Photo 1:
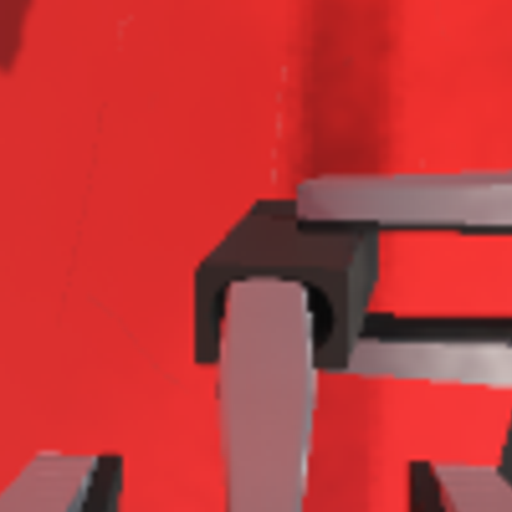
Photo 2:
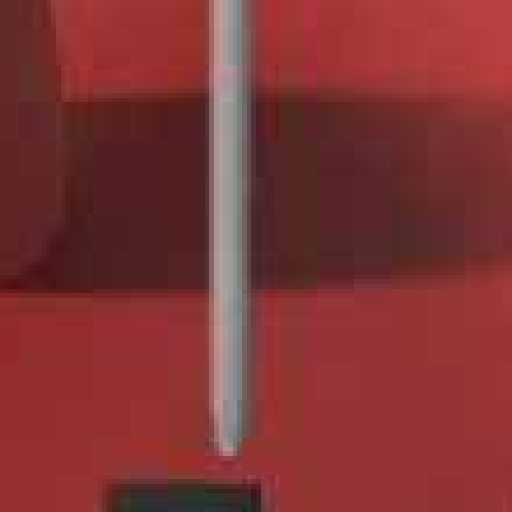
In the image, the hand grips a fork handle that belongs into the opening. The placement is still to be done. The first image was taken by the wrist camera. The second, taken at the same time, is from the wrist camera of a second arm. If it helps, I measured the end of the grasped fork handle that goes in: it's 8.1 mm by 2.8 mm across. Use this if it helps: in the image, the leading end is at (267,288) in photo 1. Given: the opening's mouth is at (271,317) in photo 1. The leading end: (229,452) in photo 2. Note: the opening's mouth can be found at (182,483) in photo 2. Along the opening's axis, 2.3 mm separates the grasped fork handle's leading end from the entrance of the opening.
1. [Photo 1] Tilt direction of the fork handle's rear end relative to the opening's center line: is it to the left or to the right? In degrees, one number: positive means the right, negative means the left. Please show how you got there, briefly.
Leading end at (267,288)
50 mm back along its center line: (265,406)
If it were straight, that would be at (193,400)
The difference has a component of 71.4 px to the right
At about 12.71 px/mm, that's 71.4 / 12.71 = 5.6 mm
Its rear end leans asin(5.6 / 50) = 6° that way, so its leading end points to the left
Final answer: 6
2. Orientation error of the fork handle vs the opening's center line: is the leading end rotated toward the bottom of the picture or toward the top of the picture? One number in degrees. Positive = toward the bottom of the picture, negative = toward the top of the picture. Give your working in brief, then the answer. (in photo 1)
Leading end at (267,288)
50 mm back along its center line: (265,406)
If it were straight, that would be at (193,400)
The difference has a component of 4.0 px toward the bottom of the picture
At about 12.87 px/mm, that's 4.0 / 12.87 = 0.3 mm
Its rear end leans asin(0.3 / 50) = 0° that way
Final answer: 0
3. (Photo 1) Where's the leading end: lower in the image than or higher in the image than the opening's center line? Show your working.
Leading end at (267,288), opening at (271,317)
Gap along the axis ≈ 2.3 mm
Pushed straight in, it lands at (269,284)
Its miss has a component of 33.3 px toward the top of the picture
Scale that way ≈ 9.63 px/mm
Offset = 33.3 / 9.63 = 3.5 mm
Final answer: Higher
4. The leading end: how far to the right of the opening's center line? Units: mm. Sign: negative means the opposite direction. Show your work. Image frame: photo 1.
Leading end at (267,288), opening at (271,317)
Gap along the axis ≈ 2.3 mm
Pushed straight in, it lands at (269,284)
Its miss has a component of 1.6 px to the left
Scale that way ≈ 9.54 px/mm
Offset = 1.6 / 9.54 = 0.2 mm
Final answer: -0.2
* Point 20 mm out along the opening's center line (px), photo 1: (247,358)
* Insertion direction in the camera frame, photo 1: [0.15, 0.02, 0.99]
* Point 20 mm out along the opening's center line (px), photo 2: (184,213)
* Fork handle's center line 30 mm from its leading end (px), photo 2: (230,42)
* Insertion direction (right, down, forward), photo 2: [-0.01, 1.00, -0.10]
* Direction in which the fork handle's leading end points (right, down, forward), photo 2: [0.00, 1.00, 0.02]
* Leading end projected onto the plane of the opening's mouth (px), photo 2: (229,484)
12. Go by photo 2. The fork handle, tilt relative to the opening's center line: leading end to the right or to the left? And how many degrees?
0 degrees
